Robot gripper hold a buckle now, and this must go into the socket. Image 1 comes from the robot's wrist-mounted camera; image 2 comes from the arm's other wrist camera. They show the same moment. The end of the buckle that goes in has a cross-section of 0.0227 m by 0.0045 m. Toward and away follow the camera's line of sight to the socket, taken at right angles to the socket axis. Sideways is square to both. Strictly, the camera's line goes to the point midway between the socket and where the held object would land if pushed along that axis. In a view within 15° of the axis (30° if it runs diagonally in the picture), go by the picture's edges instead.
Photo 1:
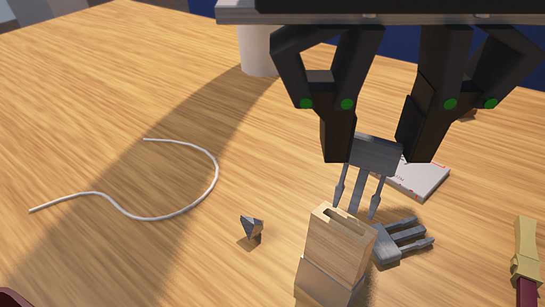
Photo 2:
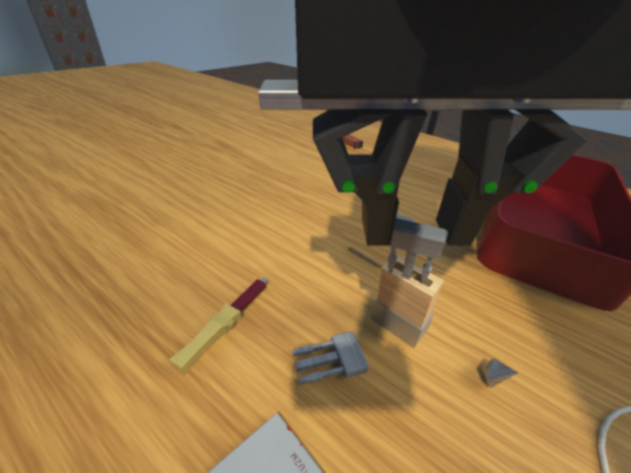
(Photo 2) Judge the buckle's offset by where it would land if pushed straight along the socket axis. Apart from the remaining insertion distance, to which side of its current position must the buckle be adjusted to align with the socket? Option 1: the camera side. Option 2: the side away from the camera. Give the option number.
2
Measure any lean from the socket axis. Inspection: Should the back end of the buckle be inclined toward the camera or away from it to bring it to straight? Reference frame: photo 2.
The back end should be inclined 8° away from the camera.
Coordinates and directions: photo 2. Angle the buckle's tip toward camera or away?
toward
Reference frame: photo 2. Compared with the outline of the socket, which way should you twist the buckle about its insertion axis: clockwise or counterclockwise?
Twist it clockwise.
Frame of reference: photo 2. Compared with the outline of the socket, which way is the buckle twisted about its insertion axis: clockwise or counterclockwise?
It's twisted counterclockwise.
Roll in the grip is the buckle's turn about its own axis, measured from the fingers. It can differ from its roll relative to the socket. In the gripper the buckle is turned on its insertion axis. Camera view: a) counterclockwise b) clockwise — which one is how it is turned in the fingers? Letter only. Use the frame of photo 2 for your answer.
b
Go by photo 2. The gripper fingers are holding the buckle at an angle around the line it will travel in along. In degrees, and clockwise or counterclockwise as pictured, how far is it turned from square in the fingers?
25 degrees, clockwise
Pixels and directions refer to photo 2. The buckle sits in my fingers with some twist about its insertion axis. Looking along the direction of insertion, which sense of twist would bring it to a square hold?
Counterclockwise
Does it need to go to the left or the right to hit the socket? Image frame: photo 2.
right
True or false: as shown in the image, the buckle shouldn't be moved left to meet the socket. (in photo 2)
True
